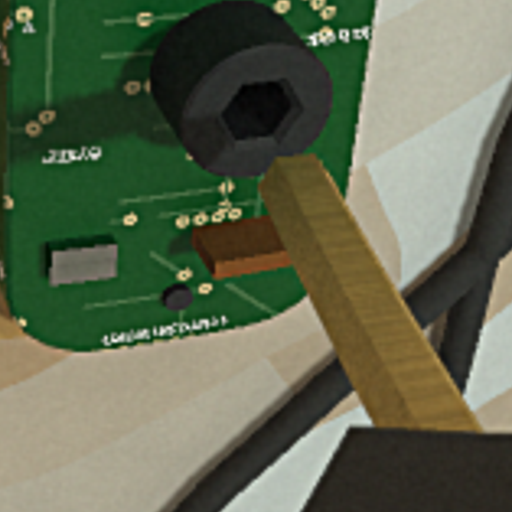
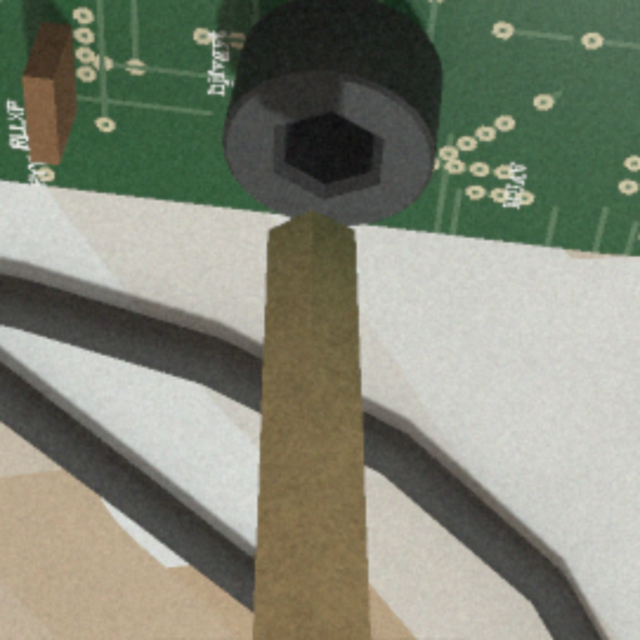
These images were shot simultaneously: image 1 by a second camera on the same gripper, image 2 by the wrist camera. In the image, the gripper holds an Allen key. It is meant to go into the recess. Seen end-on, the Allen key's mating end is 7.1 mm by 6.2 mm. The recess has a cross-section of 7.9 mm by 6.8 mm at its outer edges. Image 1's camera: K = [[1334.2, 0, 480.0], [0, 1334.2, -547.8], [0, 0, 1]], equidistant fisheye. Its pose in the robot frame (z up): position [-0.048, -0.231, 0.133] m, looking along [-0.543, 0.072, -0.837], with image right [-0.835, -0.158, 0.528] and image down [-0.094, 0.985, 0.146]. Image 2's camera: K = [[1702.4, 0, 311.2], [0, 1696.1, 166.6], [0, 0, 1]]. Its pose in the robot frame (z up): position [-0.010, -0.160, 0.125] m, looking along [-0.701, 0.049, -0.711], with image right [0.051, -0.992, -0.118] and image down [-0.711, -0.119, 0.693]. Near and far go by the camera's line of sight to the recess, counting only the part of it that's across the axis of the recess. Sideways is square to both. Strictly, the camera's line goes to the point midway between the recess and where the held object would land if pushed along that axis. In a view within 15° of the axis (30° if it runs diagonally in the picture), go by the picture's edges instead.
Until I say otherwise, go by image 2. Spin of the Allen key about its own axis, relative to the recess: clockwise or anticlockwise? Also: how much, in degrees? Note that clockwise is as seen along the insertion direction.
4° anticlockwise

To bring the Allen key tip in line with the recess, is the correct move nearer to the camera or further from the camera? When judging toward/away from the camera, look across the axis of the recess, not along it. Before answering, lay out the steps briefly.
Image 2: leading end at (311, 246), recess at (327, 155)
Image 1: leading end at (293, 181), recess at (260, 115)
Let g be the gap along the axis, d the offset away from image 2's camera, and s the offset to the right in image 2
s ≈ -0.1 mm
In image 2 it looks 6.6 mm out along the axis: 0.7 g + 0.72 d = 6.6
In image 1 it looks -1.3 mm across the axis (right is positive): 0.79 d + 0.62 s = -1.3
Solving: g = 11.0 mm, d = -1.6 mm
Answer: further

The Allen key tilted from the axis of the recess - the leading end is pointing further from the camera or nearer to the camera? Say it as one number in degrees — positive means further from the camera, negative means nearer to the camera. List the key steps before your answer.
Leading end at (311, 246)
30 mm back along its center line: (311, 559)
If it were straight, that would be at (251, 616)
The difference has a component of 55.5 px nearer to the camera
At about 9.29 px/mm, that's 55.5 / 9.29 = 6.0 mm
Its rear end leans asin(6.0 / 30) = 12° that way, so its leading end points further from the camera
Answer: 12

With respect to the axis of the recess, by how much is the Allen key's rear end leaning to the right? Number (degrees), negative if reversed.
5
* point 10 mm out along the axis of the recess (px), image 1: (303, 172)
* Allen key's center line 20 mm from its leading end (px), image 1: (358, 303)
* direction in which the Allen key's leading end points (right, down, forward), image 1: [-0.37, -0.02, 0.93]
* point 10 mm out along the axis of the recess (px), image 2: (312, 250)
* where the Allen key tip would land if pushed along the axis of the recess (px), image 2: (329, 141)
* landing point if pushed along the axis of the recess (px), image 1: (246, 117)
